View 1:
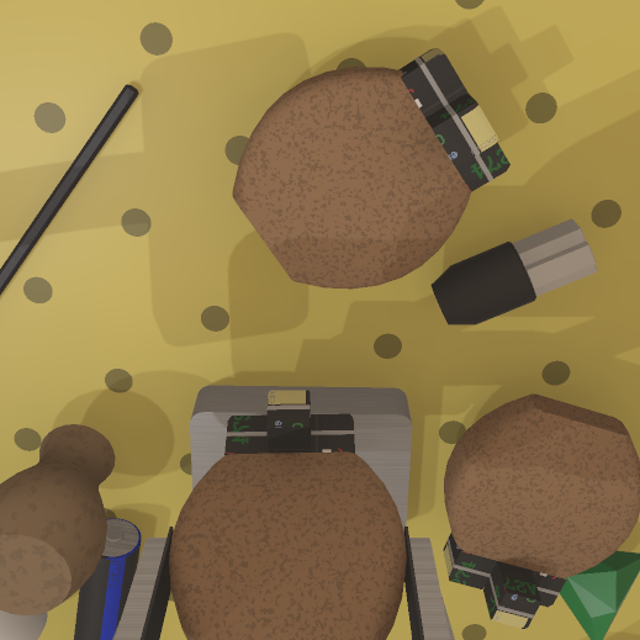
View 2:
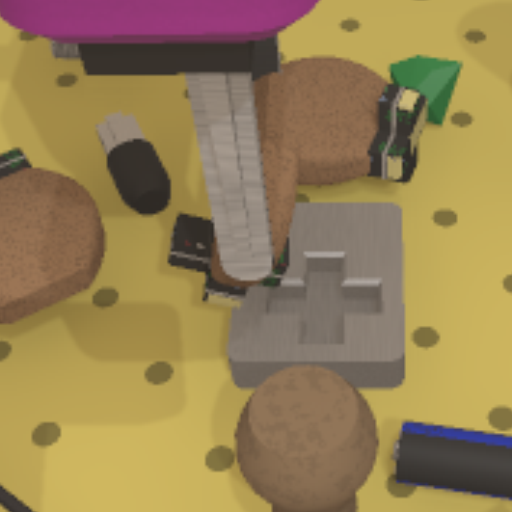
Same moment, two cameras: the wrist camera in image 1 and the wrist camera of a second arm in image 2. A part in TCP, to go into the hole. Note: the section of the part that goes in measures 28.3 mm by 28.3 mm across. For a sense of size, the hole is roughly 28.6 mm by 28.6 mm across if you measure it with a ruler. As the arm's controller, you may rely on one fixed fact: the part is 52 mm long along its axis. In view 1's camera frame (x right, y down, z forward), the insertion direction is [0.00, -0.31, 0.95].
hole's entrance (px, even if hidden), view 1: (274, 491)
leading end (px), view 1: (291, 425)
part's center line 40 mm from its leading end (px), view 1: (287, 608)
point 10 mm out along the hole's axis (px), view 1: (271, 519)
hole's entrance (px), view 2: (322, 296)
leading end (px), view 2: (224, 263)
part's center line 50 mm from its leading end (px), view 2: (280, 118)
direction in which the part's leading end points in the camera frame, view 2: [-0.35, 0.61, 0.71]
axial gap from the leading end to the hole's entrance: 7.7 mm
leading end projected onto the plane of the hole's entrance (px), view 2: (227, 283)
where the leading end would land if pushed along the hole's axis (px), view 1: (292, 406)
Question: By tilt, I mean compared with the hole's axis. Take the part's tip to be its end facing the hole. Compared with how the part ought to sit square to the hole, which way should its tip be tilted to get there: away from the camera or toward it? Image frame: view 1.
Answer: Away from the camera
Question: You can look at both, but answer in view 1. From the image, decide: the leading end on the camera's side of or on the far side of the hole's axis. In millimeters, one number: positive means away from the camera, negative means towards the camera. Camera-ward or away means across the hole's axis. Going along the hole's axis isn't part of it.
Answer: -24.8
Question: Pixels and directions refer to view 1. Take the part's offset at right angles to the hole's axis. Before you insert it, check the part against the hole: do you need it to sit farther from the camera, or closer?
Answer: Farther
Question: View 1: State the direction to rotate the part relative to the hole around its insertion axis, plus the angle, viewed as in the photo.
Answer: clockwise, 2°
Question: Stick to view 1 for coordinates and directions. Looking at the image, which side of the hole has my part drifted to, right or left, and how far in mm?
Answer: Right, 2.9 mm
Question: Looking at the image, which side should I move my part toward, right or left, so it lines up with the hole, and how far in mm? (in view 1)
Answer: Left, 2.9 mm
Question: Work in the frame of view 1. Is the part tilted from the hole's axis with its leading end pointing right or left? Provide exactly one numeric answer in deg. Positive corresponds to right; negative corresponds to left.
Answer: -2
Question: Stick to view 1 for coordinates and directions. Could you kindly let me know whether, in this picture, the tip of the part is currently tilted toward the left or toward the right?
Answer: The tip is tilted toward the left.
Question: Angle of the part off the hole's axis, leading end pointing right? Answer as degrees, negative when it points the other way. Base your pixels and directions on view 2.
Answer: -21
